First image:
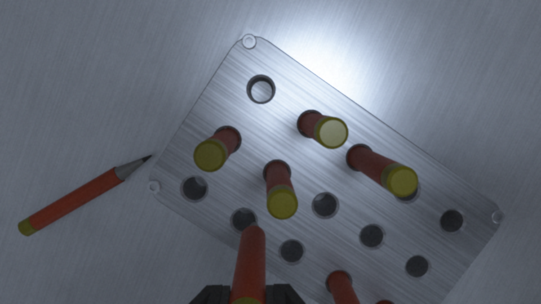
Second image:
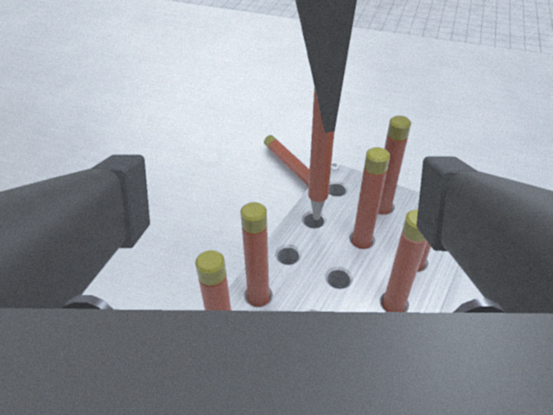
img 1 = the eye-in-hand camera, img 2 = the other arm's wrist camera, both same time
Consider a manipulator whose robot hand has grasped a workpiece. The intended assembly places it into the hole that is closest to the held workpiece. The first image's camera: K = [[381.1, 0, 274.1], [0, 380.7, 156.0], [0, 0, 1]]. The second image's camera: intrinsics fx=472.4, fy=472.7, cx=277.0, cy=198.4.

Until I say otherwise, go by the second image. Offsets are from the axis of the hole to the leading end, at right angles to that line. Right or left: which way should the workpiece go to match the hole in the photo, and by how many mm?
Left, 1.2 mm
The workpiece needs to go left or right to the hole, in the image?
Left
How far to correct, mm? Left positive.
1.2 mm
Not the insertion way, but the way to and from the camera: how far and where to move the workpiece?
5.2 mm farther from the camera
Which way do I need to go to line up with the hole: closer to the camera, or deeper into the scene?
Deeper into the scene.
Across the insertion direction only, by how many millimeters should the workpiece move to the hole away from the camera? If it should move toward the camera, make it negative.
+5.2 mm
